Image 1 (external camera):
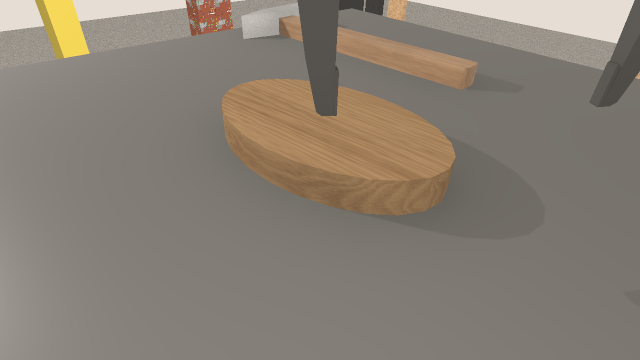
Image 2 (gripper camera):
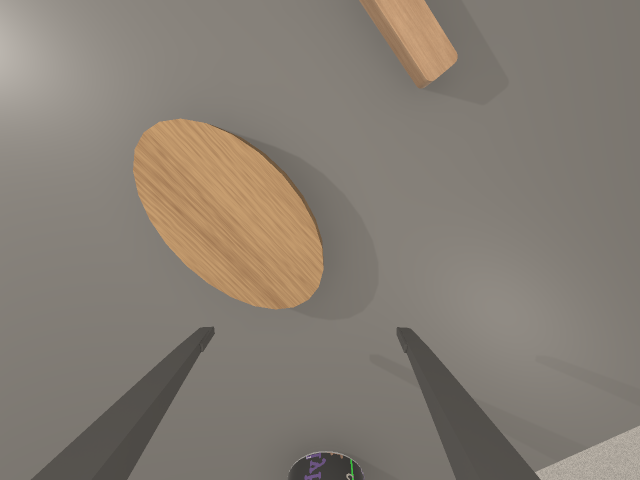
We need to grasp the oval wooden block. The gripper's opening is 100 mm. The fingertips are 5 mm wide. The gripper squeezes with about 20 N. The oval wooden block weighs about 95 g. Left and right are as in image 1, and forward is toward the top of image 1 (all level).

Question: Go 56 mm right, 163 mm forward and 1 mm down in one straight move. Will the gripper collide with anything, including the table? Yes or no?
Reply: No
